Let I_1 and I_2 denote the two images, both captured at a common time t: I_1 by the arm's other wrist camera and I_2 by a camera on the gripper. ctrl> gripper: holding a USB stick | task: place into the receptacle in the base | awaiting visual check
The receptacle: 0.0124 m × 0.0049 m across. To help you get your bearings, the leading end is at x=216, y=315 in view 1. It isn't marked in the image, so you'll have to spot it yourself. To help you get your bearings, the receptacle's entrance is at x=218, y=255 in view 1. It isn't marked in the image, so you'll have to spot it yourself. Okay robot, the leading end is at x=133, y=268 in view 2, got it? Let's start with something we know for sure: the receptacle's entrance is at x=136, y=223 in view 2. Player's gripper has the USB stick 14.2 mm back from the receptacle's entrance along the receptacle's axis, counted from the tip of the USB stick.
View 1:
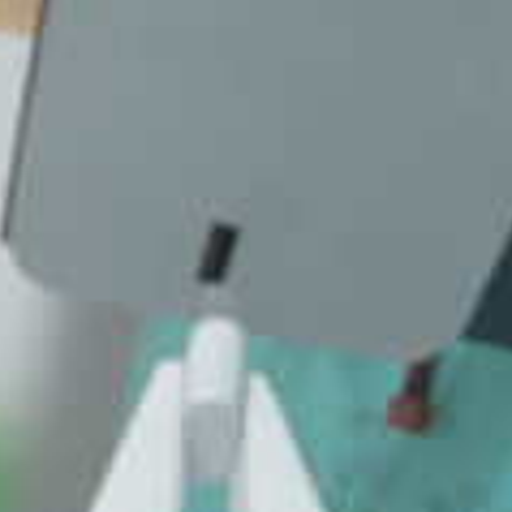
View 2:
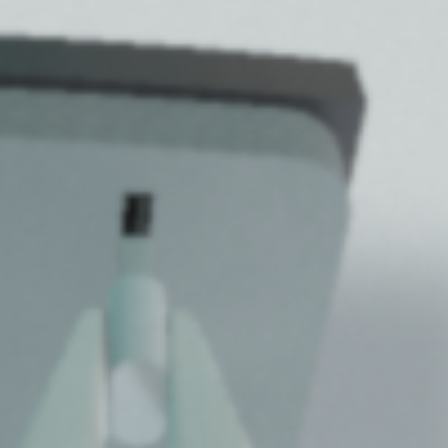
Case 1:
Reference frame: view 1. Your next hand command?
Tilt the USB stick's tail end 2° right, pivoting on its leading end. Roll it 3° clockwise, as seen from its tail end. Shift the USB stick 1.9 mm to the near side. Then push it straight in.
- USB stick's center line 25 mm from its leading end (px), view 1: x=208, y=423
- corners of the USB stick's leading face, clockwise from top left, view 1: x=209, y=282, x=237, y=287, x=222, y=347, x=195, y=342
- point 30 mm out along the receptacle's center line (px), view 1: x=216, y=371
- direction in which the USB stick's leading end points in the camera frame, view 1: [0.02, -0.64, 0.77]
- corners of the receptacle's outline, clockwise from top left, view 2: x=123, y=191, x=154, y=193, x=148, y=254, x=118, y=252
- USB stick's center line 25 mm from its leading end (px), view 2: x=137, y=383
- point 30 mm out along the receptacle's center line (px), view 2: x=133, y=347
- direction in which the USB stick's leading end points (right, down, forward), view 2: [-0.05, -0.65, 0.76]
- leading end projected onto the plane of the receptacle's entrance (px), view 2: x=135, y=214
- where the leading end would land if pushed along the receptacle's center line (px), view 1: x=216, y=264
